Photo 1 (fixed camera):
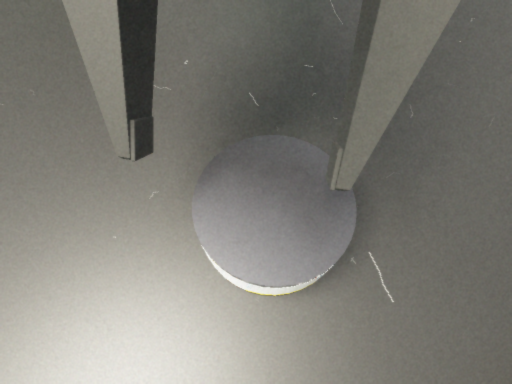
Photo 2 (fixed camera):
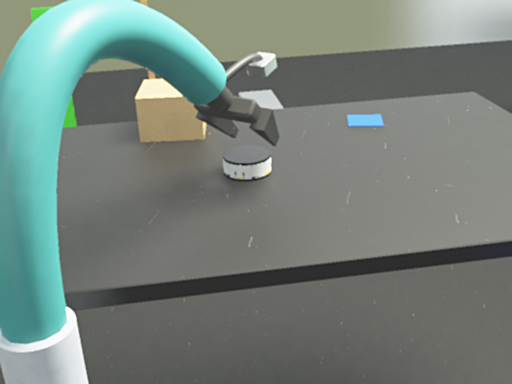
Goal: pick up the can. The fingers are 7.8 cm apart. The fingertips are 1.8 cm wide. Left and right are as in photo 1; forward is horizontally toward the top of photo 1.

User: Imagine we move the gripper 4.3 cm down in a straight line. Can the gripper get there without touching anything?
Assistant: No
